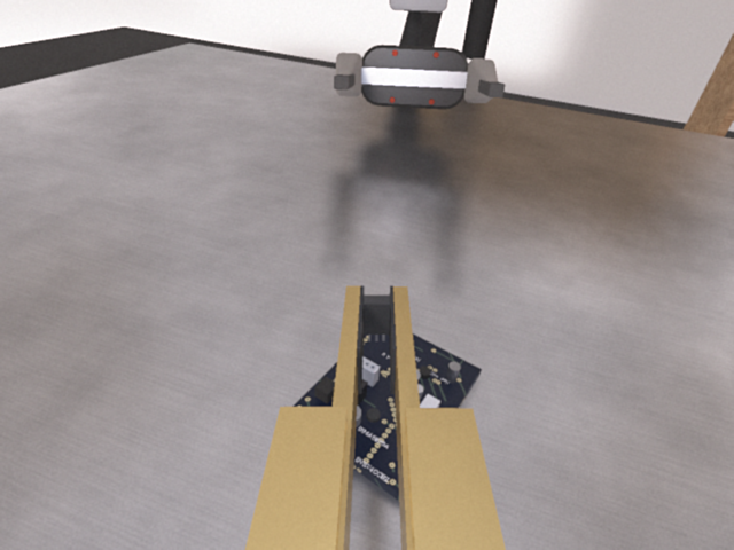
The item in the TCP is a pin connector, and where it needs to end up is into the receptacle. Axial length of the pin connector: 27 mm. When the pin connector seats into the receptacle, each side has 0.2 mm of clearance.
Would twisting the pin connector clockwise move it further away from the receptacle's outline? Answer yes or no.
No
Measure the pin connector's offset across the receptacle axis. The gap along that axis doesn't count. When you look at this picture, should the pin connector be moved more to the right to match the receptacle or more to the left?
left
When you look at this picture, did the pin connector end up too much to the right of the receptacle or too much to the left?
right
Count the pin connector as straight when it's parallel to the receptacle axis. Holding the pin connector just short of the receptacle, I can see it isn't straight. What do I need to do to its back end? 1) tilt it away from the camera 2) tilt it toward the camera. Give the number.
1
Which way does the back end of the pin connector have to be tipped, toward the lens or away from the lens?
Away from the lens
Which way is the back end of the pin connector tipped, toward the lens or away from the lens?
Toward the lens
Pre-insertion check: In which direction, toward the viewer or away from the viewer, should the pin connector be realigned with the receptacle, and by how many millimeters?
Away from the viewer, 1.2 mm
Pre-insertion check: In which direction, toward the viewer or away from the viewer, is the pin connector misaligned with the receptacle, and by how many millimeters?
Toward the viewer, 1.2 mm
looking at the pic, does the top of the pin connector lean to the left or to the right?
left
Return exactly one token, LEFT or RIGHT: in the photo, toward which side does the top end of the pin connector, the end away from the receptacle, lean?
LEFT
